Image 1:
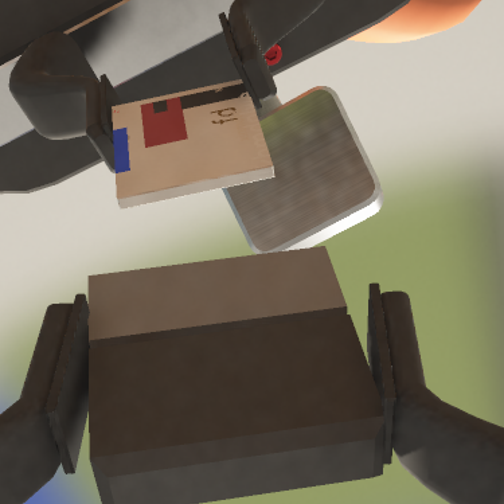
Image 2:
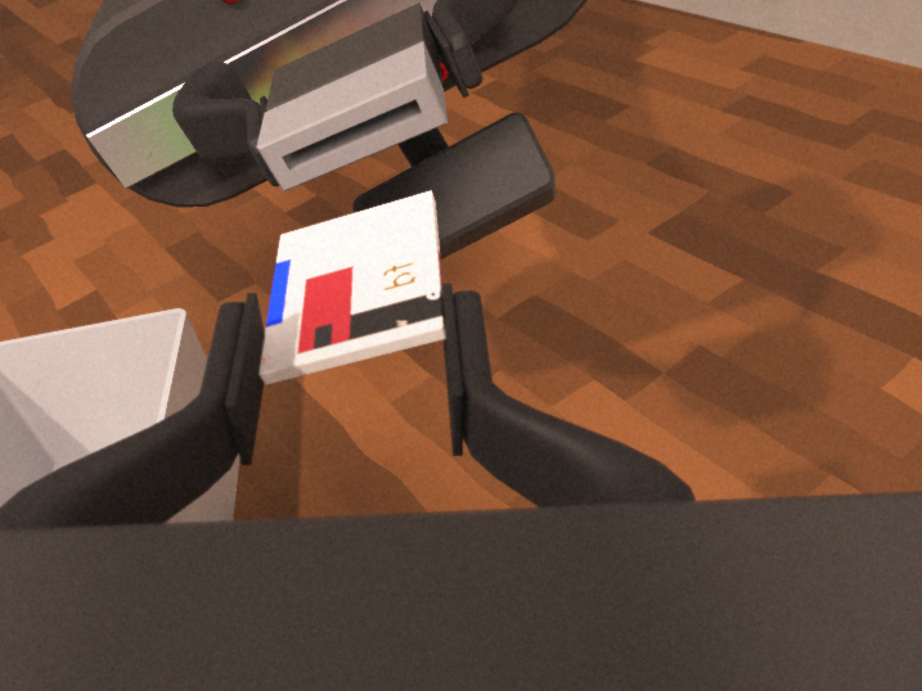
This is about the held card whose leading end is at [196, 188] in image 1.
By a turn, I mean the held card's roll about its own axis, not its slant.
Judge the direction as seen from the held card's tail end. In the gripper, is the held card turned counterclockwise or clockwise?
Counterclockwise
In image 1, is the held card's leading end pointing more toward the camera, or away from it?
Toward
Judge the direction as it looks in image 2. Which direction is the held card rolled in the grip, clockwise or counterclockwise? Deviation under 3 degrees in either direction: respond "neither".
Counterclockwise
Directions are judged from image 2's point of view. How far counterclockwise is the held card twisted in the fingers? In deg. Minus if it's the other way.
15
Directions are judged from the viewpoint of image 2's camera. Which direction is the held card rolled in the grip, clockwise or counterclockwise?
Counterclockwise
